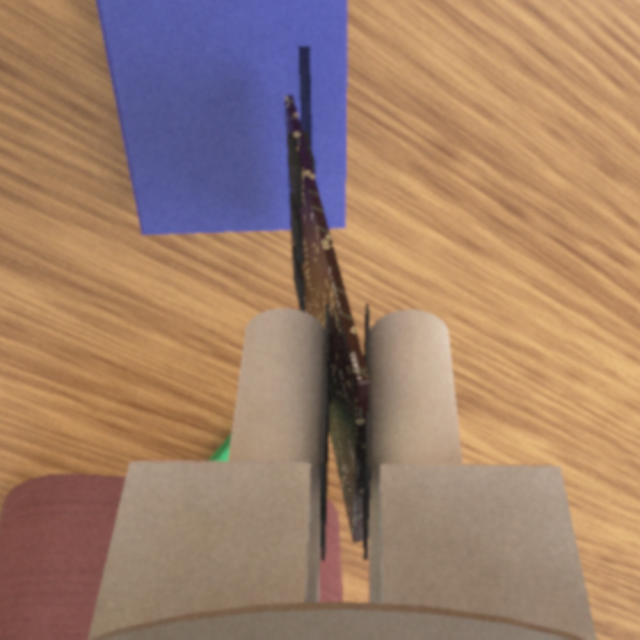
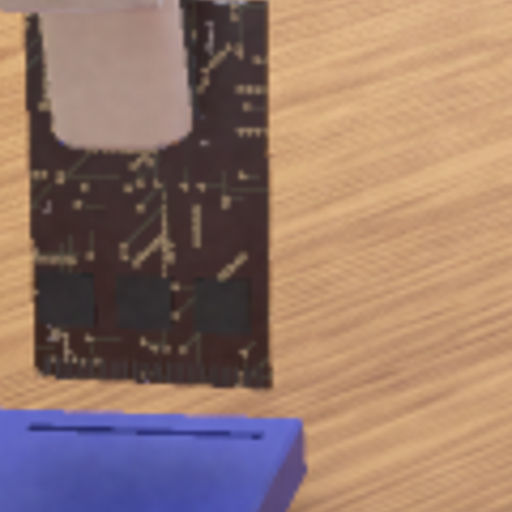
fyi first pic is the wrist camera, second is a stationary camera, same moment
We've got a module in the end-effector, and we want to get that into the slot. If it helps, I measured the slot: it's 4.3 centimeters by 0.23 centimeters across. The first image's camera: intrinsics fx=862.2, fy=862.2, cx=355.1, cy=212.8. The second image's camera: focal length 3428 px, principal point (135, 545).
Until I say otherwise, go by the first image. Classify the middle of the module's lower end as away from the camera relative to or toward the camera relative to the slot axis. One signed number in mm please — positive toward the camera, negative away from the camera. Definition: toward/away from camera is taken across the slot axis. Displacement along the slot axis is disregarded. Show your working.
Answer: The first image: leading end at (292, 181), slot at (306, 136)
The second image: leading end at (152, 382), slot at (144, 431)
Let g be the gap along the axis, d the offset away from the first image's camera, and s the offset to the right in the first image
s ≈ -3.3 mm
In the first image it looks 9.0 mm out along the axis: 0.58 g + 0.82 d + 0.01 s = 9.0
In the second image it looks 8.3 mm out along the axis: 0.91 g - 0.12 d + 0.39 s = 8.3
Solving: g = 11.0 mm, d = 3.3 mm
So: -3.3

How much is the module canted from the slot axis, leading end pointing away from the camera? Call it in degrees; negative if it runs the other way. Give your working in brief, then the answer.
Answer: If it were straight, the module would be seen about 38° from end-on
It's seen about 40° from end-on
Its tail end leans 40 - 38 = 2° away from the camera, so its leading end points toward the camera
So: -2

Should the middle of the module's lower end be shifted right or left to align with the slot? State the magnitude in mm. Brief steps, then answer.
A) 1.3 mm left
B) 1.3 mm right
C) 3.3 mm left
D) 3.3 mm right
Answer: Leading end at (292, 181), slot at (306, 136)
Gap along the axis ≈ 11.0 mm
Pushed straight in, it lands at (291, 150)
Its miss has a component of 15.4 px left
Scale that way ≈ 4.73 px/mm
Offset = 15.4 / 4.73 = 3.3 mm
So: D

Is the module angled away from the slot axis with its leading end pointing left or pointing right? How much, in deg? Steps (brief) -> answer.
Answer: Leading end at (292, 181)
50 mm back along its center line: (338, 376)
If it were straight, that would be at (295, 376)
The difference has a component of 43.1 px right
At about 6.25 px/mm, that's 43.1 / 6.25 = 6.9 mm
Its tail end leans asin(6.9 / 50) = 8° that way, so its leading end points left
So: Left, 8 degrees
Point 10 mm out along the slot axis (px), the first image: (307, 165)
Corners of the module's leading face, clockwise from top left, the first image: (284, 96), (292, 95), (298, 255), (291, 255)
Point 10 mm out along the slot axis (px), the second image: (140, 379)
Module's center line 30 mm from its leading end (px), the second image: (149, 215)
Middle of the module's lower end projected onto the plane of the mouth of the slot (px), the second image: (157, 440)
